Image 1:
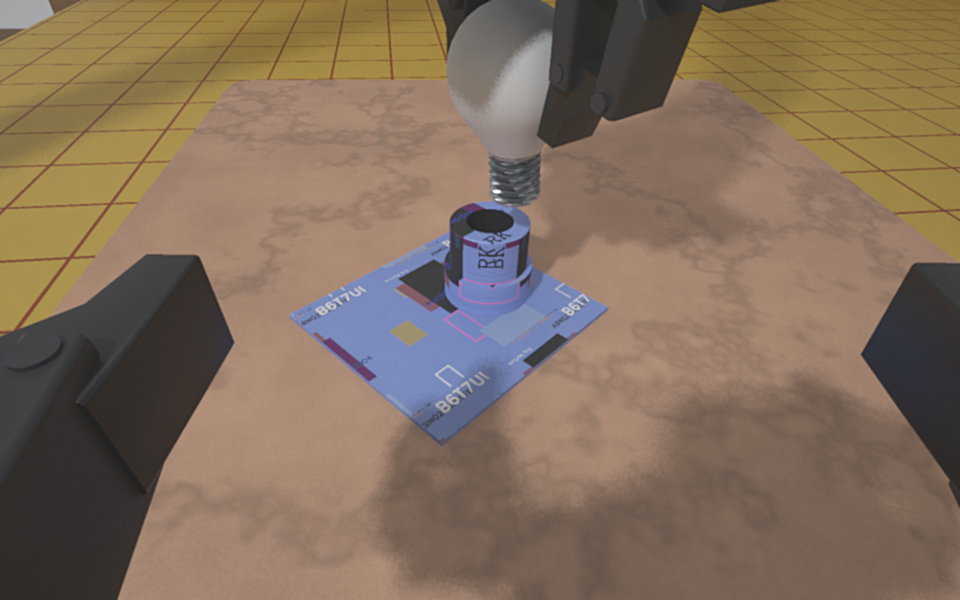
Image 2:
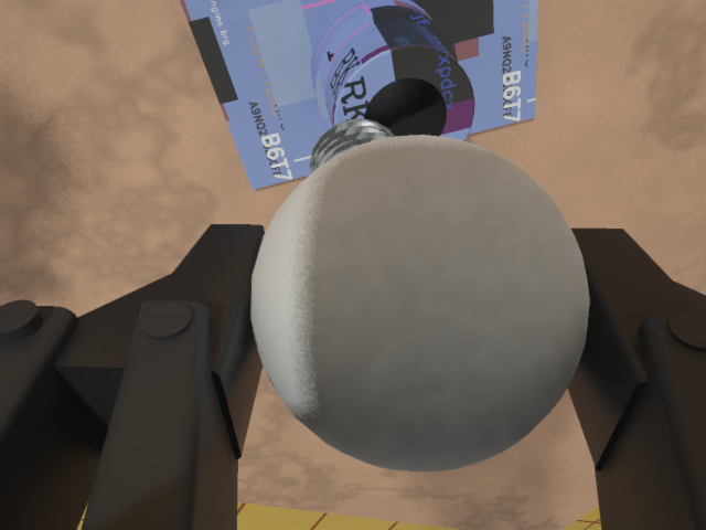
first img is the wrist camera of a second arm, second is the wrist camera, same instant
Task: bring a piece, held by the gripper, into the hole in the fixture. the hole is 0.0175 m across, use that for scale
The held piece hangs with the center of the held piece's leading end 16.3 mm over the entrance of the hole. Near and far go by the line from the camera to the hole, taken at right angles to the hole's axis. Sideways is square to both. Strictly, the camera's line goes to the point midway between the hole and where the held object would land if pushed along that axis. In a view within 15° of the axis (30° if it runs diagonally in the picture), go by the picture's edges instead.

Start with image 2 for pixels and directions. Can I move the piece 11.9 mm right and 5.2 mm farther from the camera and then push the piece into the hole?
Not yet. Swing the piece's tail end 3° left and 3° farther from the camera, pivoting on its leading end. Then make that move, and guide it straight in.

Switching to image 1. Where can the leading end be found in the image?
[514, 195]

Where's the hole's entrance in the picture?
[490, 220]

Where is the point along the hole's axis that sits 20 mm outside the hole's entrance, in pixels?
[492, 169]

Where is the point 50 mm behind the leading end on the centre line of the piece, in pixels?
[514, 32]

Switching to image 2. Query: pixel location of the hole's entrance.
[405, 120]

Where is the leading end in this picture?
[354, 162]

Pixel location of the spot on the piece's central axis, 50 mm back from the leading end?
[440, 364]

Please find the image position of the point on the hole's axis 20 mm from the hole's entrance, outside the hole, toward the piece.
[430, 168]

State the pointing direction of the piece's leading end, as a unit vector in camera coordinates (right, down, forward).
[-0.17, -0.58, 0.80]

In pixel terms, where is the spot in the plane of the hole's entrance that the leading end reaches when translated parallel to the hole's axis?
[342, 123]

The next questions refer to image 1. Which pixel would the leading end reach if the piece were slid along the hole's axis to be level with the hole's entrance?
[511, 237]
